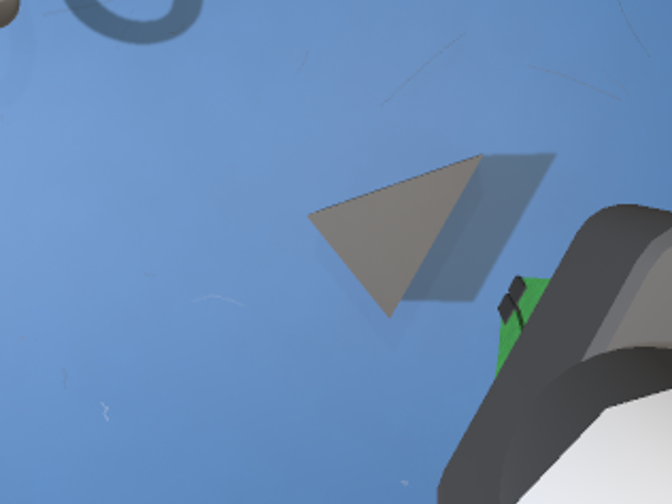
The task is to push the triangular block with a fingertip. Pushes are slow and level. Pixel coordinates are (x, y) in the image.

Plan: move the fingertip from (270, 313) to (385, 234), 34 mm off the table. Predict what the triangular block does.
It slides along with almost no turn.
